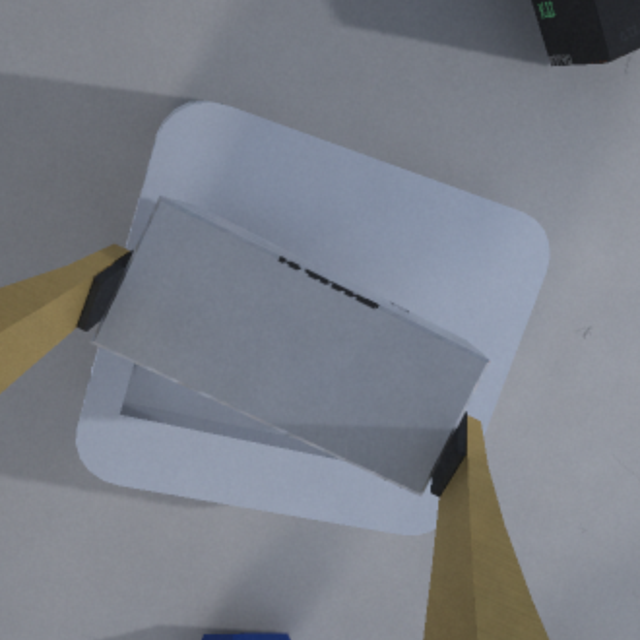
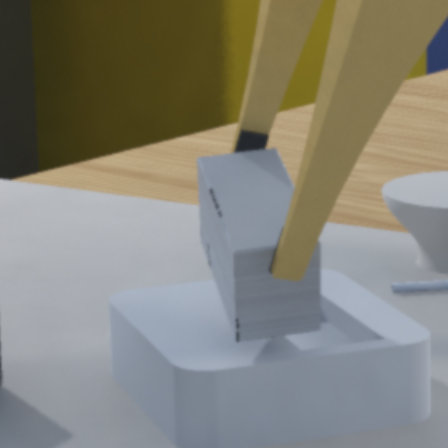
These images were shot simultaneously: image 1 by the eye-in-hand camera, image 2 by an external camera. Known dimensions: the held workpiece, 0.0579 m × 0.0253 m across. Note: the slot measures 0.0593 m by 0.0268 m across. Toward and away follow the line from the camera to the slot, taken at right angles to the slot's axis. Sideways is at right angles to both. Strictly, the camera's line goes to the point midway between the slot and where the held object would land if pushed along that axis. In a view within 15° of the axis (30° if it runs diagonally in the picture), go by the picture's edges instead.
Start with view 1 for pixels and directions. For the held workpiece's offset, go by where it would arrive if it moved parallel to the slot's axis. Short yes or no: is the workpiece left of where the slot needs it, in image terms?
No
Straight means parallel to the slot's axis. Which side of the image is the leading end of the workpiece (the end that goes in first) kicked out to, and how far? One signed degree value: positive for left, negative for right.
-7°
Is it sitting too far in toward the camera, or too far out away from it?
Too far in toward the camera
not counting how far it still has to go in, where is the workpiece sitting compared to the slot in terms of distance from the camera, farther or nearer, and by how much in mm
nearer, 12.7 mm
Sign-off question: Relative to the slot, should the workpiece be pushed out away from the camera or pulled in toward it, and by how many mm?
Out away from the camera, 12.7 mm
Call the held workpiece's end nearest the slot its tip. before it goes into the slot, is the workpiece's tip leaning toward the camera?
no
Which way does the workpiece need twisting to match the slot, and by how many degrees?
Counterclockwise, 9°
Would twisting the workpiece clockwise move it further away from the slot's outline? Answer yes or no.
Yes
